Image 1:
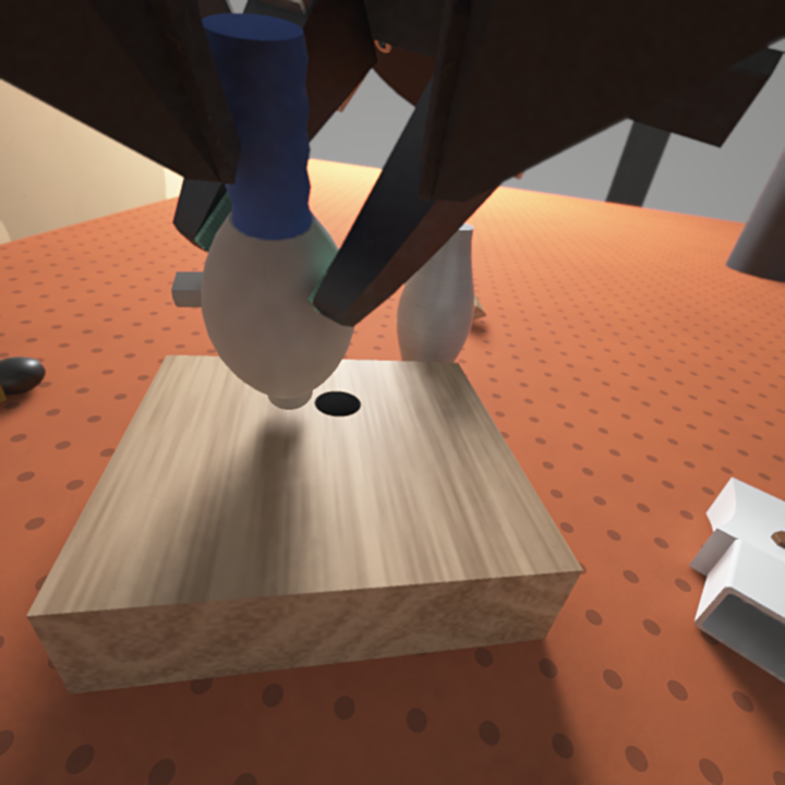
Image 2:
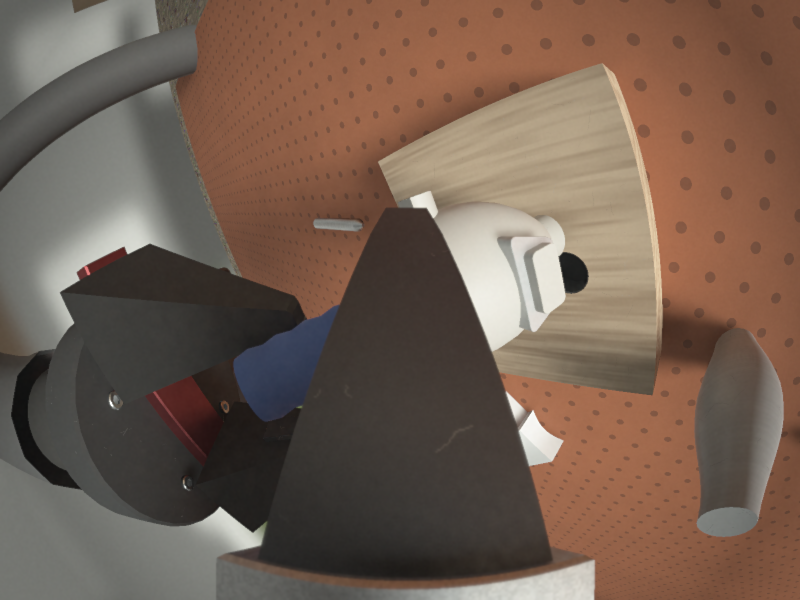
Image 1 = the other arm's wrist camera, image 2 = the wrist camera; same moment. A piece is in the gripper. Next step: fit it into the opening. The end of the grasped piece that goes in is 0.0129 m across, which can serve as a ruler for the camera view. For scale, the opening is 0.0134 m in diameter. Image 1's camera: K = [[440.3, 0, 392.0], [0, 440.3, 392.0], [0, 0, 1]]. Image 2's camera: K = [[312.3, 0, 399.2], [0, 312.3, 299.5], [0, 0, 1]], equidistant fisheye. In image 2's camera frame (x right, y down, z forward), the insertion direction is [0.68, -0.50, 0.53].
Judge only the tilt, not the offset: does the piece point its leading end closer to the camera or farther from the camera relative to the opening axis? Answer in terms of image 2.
closer

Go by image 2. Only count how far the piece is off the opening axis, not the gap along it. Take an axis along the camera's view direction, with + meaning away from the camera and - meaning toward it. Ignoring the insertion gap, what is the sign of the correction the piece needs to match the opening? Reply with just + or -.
+

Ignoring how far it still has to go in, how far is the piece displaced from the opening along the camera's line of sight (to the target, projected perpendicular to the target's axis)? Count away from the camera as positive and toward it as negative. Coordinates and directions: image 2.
-8.5 mm

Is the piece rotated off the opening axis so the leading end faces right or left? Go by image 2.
right

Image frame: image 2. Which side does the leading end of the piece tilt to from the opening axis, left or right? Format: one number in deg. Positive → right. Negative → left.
14
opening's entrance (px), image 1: (338, 403)
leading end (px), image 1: (290, 393)
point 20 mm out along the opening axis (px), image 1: (341, 343)
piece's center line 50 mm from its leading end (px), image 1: (274, 235)
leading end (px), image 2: (547, 235)
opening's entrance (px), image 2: (567, 273)
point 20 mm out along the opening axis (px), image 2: (544, 307)
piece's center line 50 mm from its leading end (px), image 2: (394, 317)
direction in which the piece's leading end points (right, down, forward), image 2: [0.86, -0.43, 0.29]
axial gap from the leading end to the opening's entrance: 4.4 mm
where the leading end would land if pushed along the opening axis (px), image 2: (552, 230)
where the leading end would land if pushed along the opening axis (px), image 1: (290, 405)

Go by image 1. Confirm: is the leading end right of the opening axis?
no

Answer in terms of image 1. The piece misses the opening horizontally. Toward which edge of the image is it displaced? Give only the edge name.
left
